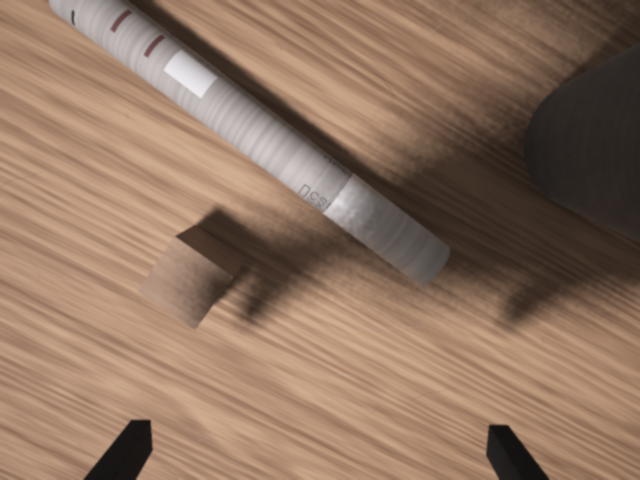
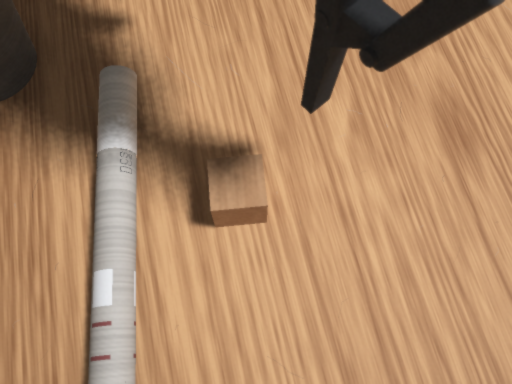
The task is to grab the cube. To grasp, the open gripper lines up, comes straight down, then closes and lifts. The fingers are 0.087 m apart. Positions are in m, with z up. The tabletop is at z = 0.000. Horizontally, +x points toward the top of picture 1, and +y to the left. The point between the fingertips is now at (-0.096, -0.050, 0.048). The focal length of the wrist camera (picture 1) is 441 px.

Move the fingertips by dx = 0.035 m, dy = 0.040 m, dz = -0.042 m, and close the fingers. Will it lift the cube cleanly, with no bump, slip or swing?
Yes
